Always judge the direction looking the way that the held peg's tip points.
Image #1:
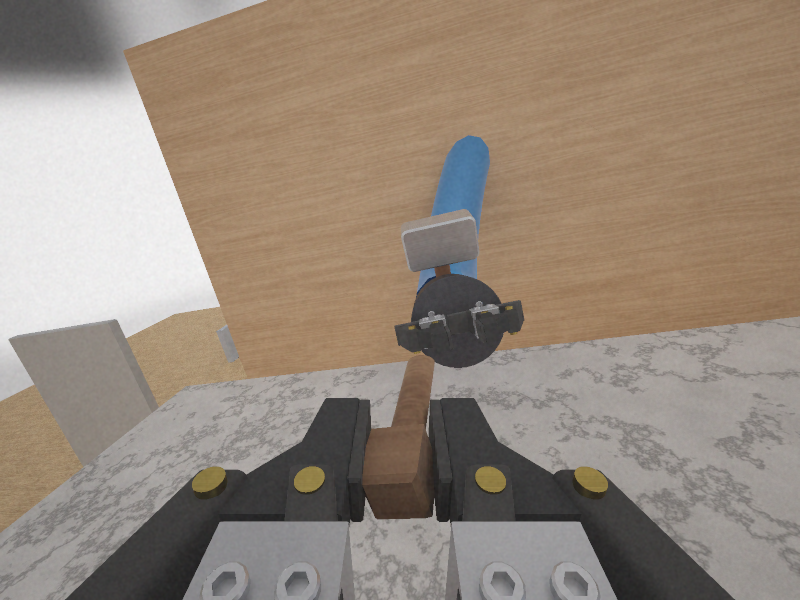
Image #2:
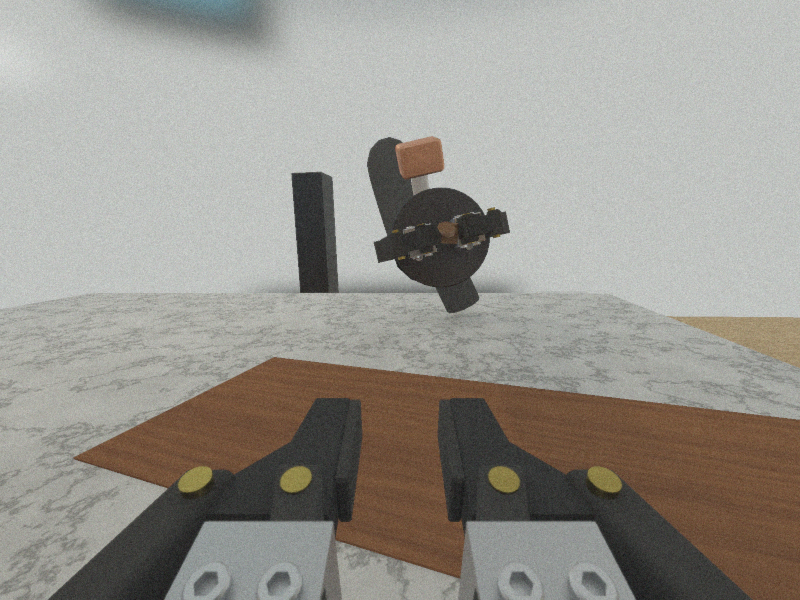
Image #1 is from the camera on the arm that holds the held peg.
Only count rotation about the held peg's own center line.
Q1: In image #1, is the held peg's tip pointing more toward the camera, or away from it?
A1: away
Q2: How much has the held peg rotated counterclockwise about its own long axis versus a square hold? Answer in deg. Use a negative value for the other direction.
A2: 16
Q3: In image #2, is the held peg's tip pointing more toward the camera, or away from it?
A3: toward
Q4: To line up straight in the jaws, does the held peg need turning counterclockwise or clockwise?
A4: clockwise
